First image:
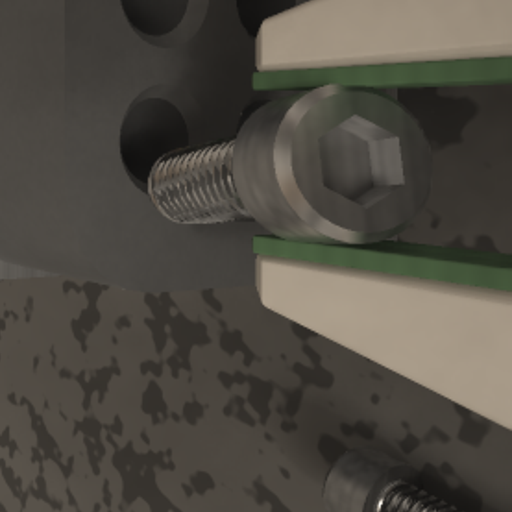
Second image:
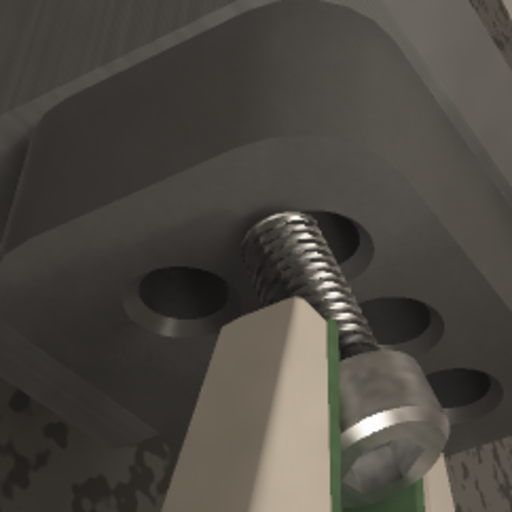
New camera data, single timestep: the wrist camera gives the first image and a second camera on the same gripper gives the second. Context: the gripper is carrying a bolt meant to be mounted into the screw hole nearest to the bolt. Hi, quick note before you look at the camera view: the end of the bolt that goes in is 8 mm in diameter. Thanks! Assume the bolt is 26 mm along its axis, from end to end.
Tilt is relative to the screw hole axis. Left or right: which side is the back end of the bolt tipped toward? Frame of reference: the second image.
Right

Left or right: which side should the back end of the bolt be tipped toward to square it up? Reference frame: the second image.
Left

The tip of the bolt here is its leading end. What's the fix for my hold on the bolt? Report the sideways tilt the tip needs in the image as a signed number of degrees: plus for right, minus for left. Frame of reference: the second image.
19.8°

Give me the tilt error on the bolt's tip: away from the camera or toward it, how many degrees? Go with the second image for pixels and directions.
Away from the camera, 3.3°

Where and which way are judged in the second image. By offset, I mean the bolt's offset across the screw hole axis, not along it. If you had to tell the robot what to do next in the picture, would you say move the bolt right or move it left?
I'd say move it right.

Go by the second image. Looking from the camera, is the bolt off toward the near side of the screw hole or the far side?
Near side

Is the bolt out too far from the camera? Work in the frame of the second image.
No
